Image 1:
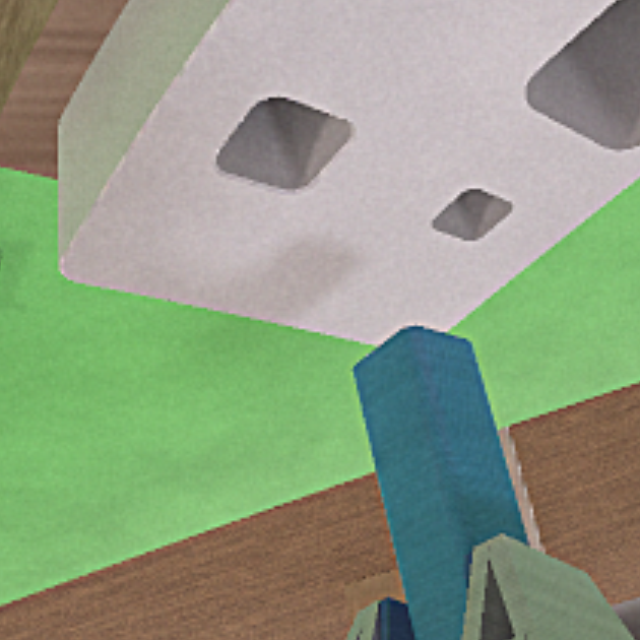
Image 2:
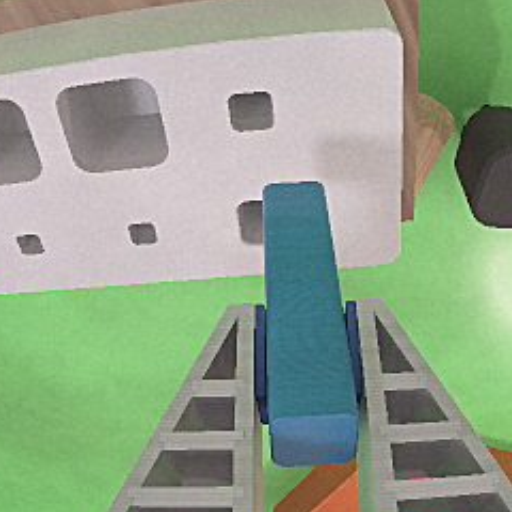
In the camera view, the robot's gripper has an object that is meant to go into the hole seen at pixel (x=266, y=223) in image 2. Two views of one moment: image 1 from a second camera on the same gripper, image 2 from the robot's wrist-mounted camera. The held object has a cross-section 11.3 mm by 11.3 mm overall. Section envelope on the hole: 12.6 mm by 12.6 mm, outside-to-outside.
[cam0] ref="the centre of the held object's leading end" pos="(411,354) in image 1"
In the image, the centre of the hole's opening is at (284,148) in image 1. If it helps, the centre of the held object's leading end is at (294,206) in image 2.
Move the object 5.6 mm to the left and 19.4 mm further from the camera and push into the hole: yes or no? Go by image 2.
No. Turn the object 3.1° anticlockwise, as seen from its tail end. Then make that move, and push it straight in.
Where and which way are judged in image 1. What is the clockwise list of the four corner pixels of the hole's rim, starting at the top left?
(266,93), (362,128), (300,197), (207,169)
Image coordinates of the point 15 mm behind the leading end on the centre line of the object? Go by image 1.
(442,471)
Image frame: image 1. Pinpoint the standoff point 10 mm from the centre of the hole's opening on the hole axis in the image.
(297,214)
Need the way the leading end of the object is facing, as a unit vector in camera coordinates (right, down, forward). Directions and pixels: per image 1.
[-0.23, -0.92, 0.31]
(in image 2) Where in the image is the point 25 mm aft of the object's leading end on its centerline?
(302,300)
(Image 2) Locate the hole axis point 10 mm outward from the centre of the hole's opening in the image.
(266,252)
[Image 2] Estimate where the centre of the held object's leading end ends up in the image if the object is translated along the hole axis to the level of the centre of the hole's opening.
(291,150)
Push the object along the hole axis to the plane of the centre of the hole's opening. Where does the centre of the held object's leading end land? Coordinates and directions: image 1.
(379,227)
